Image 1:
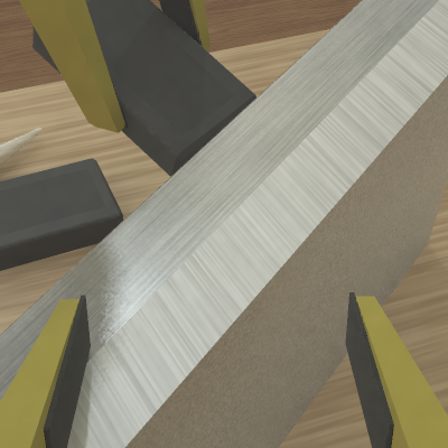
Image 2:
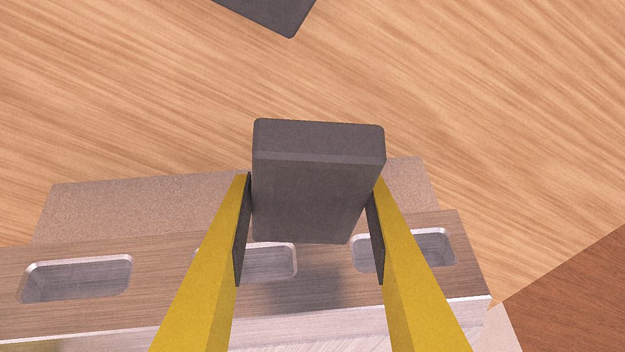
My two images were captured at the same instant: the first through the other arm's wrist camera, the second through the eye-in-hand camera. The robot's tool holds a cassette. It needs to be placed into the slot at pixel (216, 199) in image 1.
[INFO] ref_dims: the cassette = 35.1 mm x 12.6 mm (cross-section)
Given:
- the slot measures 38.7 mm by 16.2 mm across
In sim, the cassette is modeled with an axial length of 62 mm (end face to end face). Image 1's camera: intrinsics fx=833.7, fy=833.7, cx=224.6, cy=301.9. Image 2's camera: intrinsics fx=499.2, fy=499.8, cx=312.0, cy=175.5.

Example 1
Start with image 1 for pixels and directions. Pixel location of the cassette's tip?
(217, 138)

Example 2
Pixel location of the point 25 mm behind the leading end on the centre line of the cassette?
(157, 84)

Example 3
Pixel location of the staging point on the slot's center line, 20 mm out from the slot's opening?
(158, 170)

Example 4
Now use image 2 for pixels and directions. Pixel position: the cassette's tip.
(300, 228)

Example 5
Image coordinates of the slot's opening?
(242, 263)

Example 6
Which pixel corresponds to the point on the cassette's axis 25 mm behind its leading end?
(306, 198)

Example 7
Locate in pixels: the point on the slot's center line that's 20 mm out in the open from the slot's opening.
(236, 230)

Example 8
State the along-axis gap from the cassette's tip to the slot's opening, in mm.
16

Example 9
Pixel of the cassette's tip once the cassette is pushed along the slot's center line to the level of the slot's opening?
(301, 253)

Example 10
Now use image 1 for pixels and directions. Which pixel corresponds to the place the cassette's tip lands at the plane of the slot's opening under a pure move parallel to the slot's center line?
(261, 159)

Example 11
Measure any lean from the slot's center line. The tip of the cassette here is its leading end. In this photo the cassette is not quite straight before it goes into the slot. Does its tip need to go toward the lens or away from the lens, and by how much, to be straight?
Toward the lens, 9.3°

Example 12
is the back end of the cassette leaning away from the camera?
no

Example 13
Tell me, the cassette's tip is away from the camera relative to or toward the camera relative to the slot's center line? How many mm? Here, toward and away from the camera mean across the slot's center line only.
17 mm away

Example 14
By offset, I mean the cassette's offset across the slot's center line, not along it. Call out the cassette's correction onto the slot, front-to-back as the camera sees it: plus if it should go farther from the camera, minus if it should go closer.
-17 mm

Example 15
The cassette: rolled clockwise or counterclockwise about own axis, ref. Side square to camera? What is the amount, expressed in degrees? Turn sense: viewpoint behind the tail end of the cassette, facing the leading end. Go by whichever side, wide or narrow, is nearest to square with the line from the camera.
34.2 degrees counterclockwise

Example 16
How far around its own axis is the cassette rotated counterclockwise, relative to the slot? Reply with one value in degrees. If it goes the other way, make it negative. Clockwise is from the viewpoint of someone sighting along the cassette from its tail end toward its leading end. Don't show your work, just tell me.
-4.4

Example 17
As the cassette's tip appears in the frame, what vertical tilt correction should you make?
Tip tilted up

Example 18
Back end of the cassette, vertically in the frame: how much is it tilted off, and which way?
16.1°, up
